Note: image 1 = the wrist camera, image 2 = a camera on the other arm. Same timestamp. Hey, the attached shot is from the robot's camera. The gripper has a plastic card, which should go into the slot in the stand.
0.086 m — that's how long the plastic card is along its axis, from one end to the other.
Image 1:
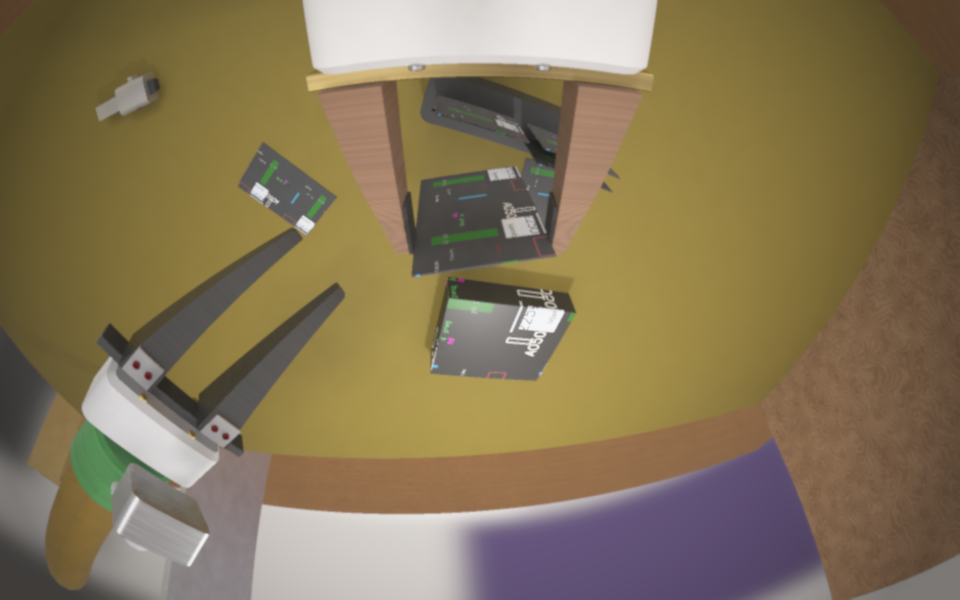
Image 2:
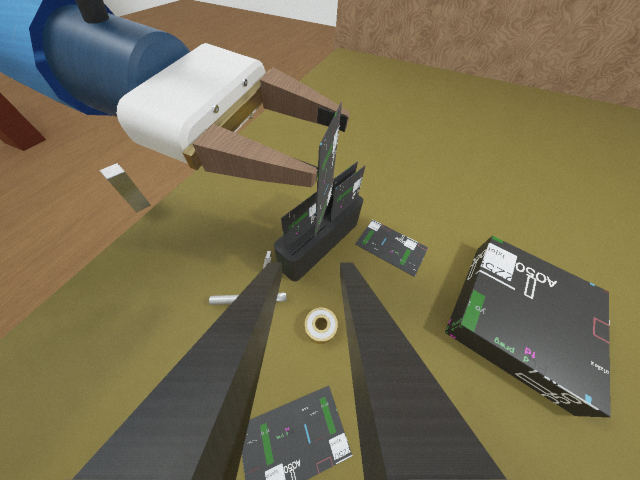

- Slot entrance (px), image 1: [470, 120]
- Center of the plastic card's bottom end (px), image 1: [468, 173]
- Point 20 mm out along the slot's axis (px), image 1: [473, 128]
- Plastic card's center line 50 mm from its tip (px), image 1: [476, 216]
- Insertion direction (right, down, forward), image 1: [-0.09, -0.68, 0.73]
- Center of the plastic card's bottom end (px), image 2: [323, 214]
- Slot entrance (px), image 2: [309, 239]
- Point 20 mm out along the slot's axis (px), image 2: [309, 228]
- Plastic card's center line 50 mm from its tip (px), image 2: [327, 169]
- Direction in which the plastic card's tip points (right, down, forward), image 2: [-0.05, 0.58, 0.82]
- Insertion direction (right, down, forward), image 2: [-0.05, 0.57, 0.82]
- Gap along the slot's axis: 55.1 mm
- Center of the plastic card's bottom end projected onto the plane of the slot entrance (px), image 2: [320, 247]
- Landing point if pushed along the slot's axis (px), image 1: [463, 142]

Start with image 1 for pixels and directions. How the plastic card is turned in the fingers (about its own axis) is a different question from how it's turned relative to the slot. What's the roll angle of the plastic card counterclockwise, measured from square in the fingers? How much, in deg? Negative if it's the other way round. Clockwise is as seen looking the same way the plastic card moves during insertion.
6

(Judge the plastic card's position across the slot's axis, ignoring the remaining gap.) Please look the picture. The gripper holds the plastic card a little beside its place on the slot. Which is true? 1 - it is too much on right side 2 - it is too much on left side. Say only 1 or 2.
2

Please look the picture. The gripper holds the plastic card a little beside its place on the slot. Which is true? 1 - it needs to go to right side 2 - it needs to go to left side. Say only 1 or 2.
1

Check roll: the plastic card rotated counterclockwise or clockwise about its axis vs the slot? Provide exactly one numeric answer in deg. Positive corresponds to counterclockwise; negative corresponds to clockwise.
26

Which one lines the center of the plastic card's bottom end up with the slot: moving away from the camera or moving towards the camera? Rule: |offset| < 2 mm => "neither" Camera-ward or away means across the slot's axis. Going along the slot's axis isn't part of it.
Towards

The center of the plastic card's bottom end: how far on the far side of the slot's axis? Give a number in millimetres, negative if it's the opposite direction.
14.6

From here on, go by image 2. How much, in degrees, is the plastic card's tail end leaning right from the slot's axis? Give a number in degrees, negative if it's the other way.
0

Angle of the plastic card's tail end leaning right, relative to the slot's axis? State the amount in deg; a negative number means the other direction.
0
